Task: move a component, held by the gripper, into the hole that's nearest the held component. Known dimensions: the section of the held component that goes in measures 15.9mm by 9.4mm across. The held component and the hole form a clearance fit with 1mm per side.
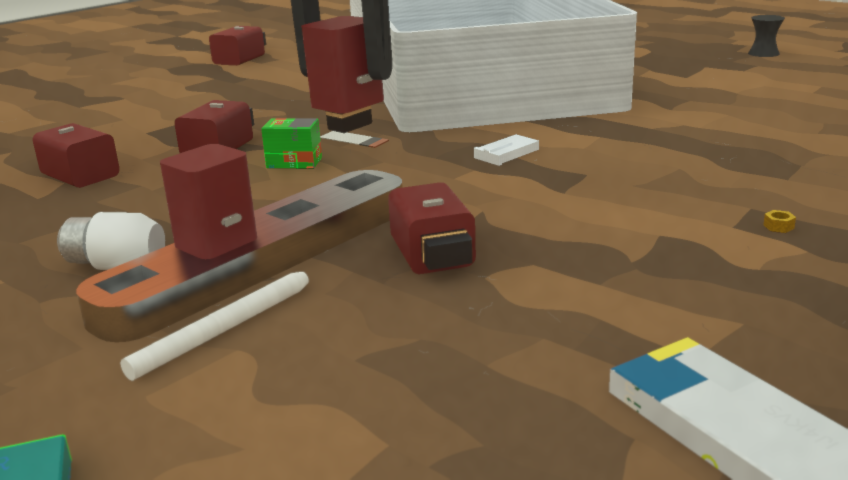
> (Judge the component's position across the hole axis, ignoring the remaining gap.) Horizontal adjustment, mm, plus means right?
2 mm

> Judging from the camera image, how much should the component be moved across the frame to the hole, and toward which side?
2 mm toward the right
